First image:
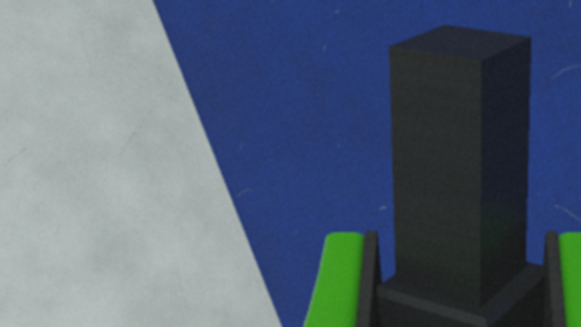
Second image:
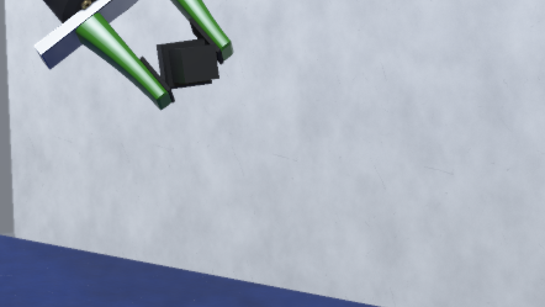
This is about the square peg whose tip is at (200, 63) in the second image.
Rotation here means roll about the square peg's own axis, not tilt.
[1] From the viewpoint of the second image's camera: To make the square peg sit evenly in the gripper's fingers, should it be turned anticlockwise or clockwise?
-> anticlockwise
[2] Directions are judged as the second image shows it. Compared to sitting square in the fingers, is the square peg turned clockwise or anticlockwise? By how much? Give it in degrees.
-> 30.3 degrees clockwise
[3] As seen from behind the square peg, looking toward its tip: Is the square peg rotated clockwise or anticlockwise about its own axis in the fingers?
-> anticlockwise
